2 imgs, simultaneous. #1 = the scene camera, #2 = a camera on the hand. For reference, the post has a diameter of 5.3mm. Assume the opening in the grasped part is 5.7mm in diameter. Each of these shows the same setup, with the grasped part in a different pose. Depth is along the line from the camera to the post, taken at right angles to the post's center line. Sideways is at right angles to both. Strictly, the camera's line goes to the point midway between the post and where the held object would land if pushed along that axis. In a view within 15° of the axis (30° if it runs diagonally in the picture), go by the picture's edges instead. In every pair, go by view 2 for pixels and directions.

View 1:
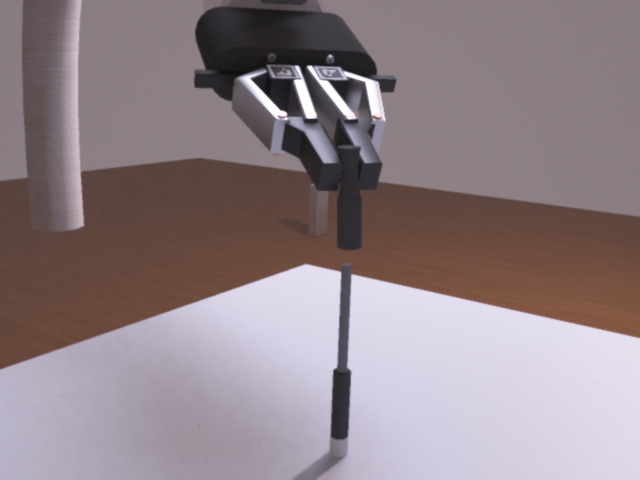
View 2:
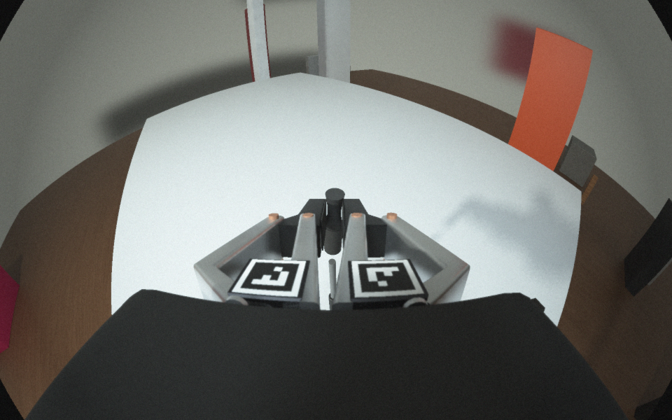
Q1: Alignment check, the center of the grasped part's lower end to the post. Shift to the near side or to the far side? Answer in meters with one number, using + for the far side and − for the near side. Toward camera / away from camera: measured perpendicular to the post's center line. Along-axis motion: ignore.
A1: -0.0042

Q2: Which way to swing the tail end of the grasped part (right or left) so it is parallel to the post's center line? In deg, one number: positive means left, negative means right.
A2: 3
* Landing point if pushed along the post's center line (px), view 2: [333, 256]

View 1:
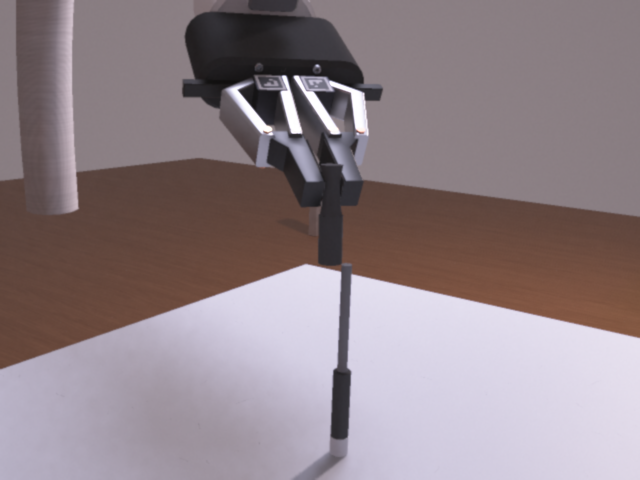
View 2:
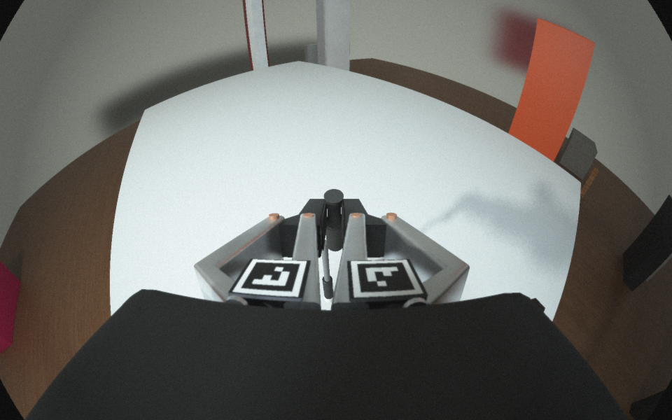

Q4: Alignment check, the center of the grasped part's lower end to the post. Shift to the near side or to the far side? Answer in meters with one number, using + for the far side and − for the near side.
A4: 0.0027

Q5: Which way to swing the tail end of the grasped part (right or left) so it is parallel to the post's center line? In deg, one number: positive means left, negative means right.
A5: 0
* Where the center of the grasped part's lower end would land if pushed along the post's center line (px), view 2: [335, 244]

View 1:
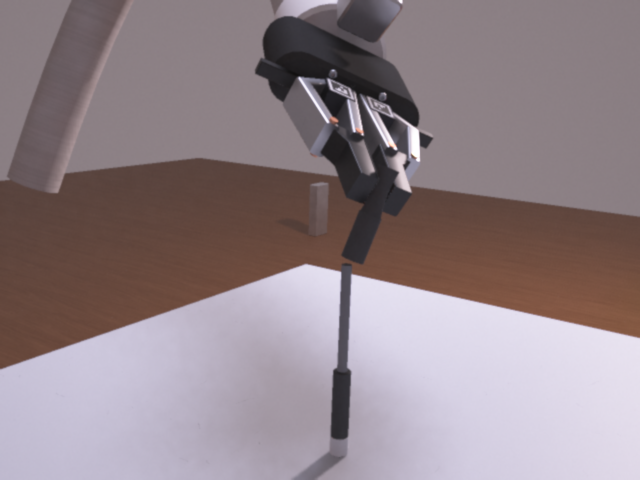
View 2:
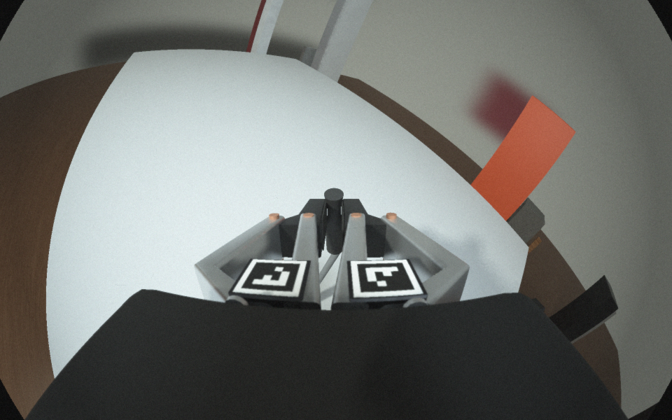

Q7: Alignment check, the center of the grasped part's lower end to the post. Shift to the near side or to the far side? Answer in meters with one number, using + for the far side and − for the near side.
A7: 0.0011

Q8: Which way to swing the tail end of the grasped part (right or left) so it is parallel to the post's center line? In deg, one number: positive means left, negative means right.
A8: -19
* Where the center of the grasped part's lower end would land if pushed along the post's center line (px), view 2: [334, 249]

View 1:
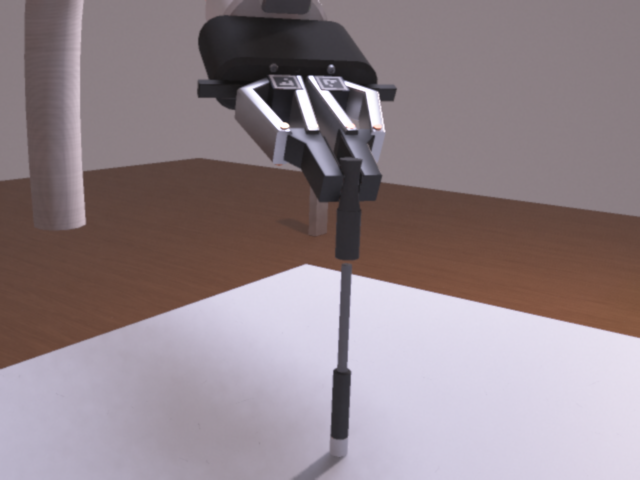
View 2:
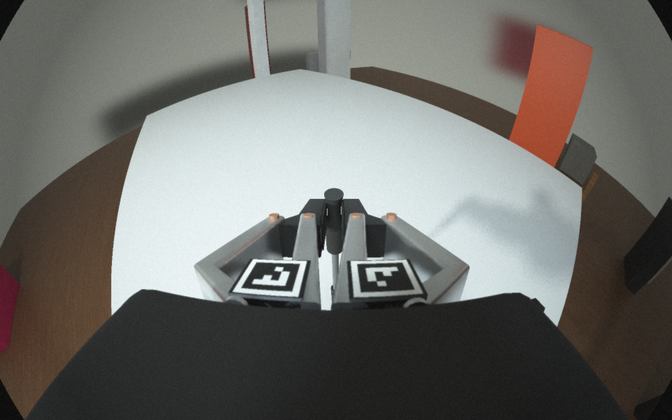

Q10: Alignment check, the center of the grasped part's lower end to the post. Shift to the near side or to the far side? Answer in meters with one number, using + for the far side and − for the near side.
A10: 0.0000

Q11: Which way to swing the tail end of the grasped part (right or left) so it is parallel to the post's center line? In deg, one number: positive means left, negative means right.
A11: 0
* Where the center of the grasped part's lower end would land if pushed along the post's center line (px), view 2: [335, 251]
